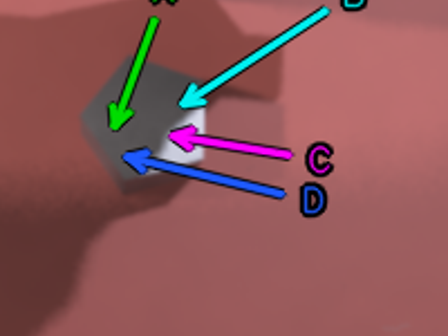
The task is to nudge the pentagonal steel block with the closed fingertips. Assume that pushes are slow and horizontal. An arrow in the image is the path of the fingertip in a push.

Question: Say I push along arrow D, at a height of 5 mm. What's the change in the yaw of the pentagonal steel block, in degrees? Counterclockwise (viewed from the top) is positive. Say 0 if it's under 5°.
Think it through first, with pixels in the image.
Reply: The push goes from [281, 194] to [127, 157].
In the image, it goes mostly left.
The center of mass is at [146, 127]. Projected to the push's height, it's at [145, 133].
The push's line passes below the center of mass.
Pushing left, below the center of mass, turns it clockwise.
Answer: -66
